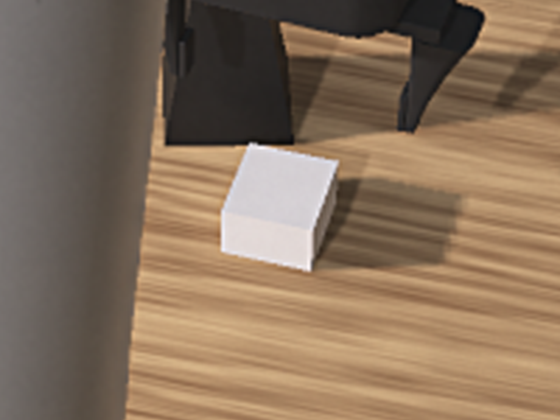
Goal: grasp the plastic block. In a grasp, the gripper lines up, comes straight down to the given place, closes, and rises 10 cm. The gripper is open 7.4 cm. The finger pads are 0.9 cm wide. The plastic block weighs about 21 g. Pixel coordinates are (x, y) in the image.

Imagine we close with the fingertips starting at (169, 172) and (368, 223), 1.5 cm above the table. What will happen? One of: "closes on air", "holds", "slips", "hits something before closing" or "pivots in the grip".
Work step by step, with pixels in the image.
Way in: clear.
The fingers overlap it by 0.6 cm from their tips.
Width at the pads: 3.2 cm
Once gripped, the pads press on it head-on.
Weight: about 21 g
Center of mass: (279, 206), 0.2 cm horizontally from the middle of where it's gripped
The pads can hold that.
Answer: holds
